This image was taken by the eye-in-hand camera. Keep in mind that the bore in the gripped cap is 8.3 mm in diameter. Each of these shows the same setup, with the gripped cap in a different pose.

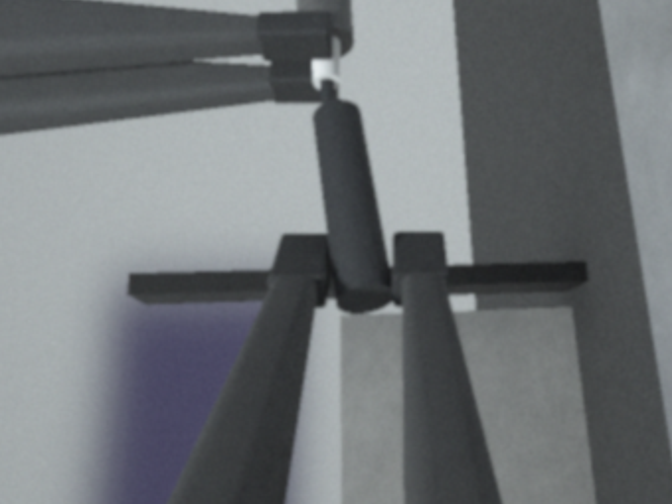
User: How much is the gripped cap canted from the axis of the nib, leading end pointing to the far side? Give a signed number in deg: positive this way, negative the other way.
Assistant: 6
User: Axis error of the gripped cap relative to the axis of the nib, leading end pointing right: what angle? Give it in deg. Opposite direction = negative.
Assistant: -5
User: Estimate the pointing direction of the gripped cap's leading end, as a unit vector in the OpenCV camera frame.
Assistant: [-0.18, -0.74, 0.65]

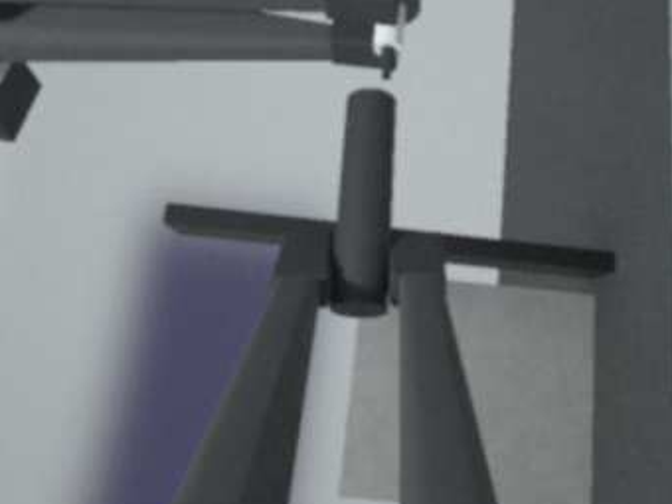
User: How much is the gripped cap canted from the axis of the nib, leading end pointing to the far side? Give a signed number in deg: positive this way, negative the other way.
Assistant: -2
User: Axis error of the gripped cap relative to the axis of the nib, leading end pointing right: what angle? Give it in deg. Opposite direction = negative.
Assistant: -1
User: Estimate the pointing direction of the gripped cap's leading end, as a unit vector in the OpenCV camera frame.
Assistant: [0.03, -0.86, 0.50]

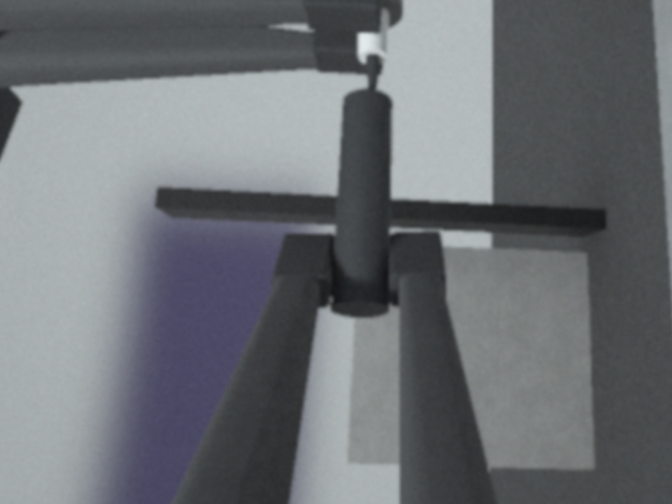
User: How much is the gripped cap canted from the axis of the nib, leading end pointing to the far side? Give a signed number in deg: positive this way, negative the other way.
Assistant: 1
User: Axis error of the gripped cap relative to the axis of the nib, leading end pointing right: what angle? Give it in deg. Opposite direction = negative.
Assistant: 1
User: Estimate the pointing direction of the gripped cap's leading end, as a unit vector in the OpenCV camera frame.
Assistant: [0.00, -0.86, 0.52]

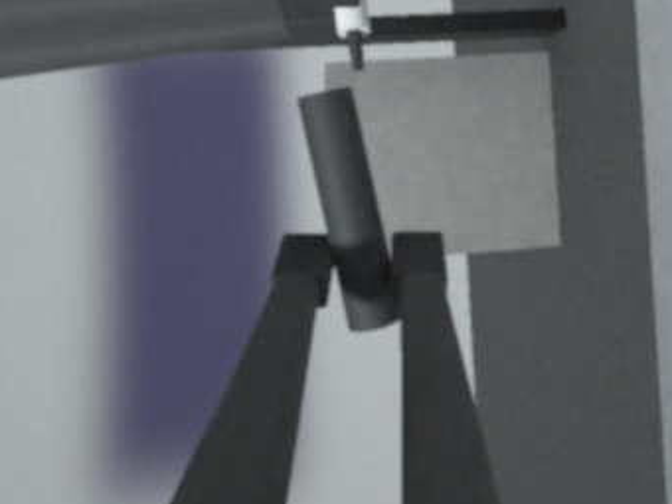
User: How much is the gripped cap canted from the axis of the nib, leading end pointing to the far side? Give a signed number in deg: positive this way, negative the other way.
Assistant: -14
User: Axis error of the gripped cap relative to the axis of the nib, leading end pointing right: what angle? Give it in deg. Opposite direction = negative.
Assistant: -7
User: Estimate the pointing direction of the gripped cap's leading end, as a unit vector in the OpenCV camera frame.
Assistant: [-0.22, -0.98, -0.01]

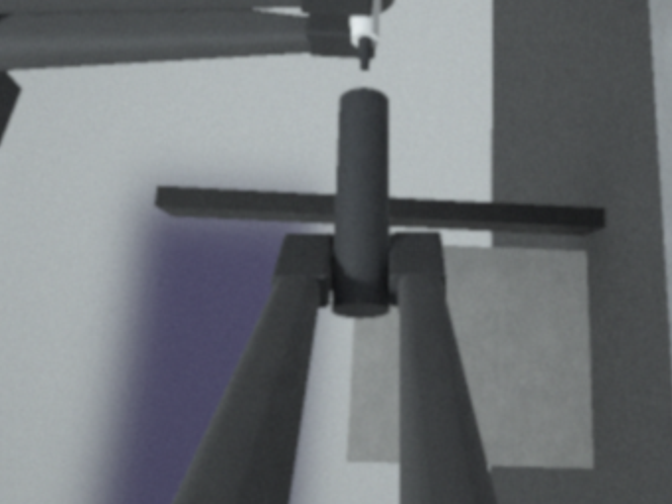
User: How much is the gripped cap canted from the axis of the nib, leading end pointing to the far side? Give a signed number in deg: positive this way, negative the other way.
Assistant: 0
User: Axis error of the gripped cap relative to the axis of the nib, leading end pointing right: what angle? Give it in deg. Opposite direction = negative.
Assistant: 0
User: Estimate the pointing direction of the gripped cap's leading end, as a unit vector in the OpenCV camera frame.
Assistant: [-0.02, -0.87, 0.50]
